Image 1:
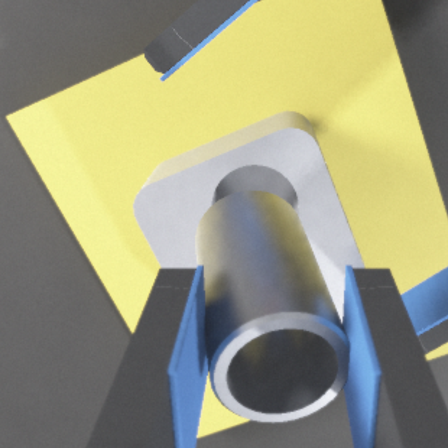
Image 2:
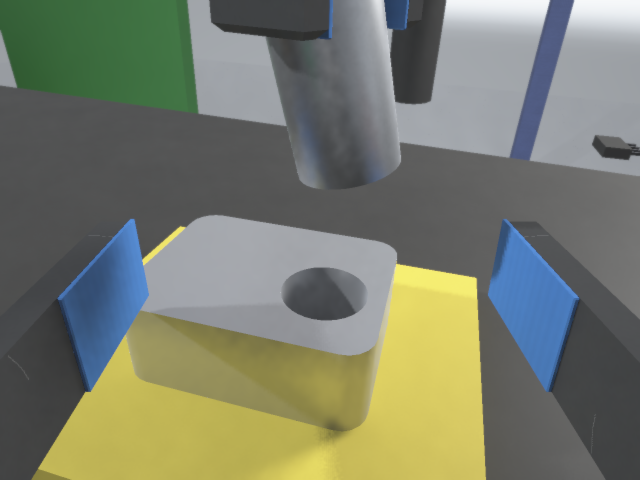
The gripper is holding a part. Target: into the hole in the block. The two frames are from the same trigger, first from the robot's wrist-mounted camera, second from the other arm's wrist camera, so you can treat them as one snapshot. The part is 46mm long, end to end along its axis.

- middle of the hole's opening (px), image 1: [255, 208]
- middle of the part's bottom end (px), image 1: [249, 240]
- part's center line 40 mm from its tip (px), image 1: [277, 352]
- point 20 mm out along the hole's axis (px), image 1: [253, 231]
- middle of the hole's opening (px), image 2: [324, 291]
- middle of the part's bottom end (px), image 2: [348, 165]
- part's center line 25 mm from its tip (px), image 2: [330, 58]
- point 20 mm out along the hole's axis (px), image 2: [327, 232]
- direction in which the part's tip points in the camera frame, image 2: [0.19, 0.84, 0.51]
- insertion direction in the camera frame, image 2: [-0.03, 0.86, 0.50]
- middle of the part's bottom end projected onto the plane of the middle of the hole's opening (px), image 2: [339, 298]
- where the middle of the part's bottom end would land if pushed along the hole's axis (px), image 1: [254, 190]
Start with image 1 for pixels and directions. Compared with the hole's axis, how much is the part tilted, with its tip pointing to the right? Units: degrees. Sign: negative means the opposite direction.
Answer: -10.0
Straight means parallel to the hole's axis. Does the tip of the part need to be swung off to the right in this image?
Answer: Yes.
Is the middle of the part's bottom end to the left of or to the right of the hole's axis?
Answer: left
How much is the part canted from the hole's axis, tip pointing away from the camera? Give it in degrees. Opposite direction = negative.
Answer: -8.6
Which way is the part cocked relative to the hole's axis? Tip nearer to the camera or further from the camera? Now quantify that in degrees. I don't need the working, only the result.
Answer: nearer, 8.6°
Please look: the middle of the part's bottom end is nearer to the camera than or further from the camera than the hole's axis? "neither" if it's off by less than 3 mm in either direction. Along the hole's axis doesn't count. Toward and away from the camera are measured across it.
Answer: nearer
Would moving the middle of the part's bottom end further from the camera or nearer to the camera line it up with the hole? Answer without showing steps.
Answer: further
